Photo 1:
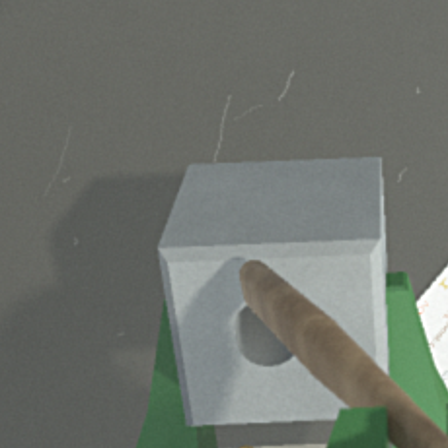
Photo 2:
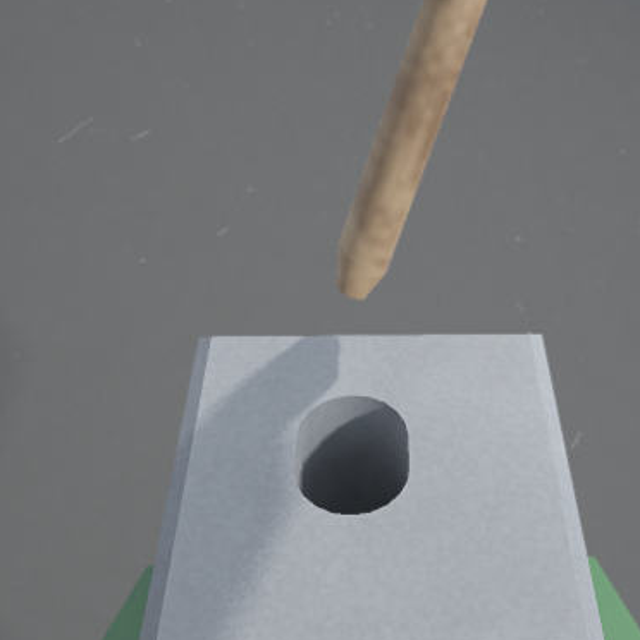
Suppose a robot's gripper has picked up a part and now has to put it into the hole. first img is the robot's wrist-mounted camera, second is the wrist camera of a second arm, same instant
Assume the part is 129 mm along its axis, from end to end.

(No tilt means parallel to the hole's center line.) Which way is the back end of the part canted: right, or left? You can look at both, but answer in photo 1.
It's canted right.

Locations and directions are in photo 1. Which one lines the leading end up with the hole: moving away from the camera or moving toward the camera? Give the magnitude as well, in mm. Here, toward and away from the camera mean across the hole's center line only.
17.4 mm away

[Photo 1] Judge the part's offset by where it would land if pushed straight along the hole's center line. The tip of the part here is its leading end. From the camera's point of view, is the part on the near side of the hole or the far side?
The near side.

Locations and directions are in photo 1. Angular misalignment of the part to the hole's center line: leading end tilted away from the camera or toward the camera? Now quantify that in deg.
26° away

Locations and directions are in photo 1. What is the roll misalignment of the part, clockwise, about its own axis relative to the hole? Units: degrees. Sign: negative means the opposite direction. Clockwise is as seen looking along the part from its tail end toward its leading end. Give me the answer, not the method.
-5

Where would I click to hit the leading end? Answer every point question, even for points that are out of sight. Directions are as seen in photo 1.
[251, 280]

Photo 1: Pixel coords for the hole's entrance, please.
[266, 334]

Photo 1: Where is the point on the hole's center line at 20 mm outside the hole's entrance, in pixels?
[254, 402]

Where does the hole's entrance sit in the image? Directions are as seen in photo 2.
[352, 451]

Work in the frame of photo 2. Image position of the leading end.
[350, 289]

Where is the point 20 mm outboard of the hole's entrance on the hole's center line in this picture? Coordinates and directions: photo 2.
[347, 316]

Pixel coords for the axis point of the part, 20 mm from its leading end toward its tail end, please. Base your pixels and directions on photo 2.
[408, 127]

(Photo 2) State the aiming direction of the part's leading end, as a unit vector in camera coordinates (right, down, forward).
[-0.34, 0.89, 0.31]

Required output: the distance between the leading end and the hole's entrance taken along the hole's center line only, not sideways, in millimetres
7.4

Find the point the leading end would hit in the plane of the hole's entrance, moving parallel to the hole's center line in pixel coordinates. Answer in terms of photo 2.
[351, 334]

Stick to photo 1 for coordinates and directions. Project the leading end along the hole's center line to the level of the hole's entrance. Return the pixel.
[256, 258]

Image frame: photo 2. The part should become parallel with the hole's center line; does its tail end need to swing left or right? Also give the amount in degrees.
20° left

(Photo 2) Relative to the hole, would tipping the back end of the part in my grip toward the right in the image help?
No

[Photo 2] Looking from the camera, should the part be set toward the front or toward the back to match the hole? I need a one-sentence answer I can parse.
It should be set toward the front.

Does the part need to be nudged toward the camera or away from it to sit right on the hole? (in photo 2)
Toward it
